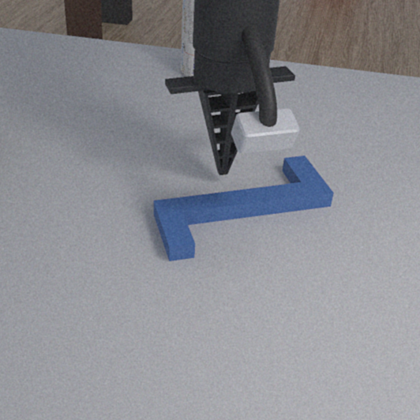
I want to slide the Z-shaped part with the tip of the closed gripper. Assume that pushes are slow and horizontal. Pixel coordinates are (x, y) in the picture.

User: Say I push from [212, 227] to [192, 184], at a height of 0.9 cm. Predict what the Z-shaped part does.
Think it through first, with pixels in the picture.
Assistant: In the picture, it goes mostly up.
The center of mass is at [243, 203].
The push's line passes left of the center of mass.
Pushing up, left of the center of mass, turns it clockwise.
Answer: It slides, and turns clockwise by about 30° (seen from above).
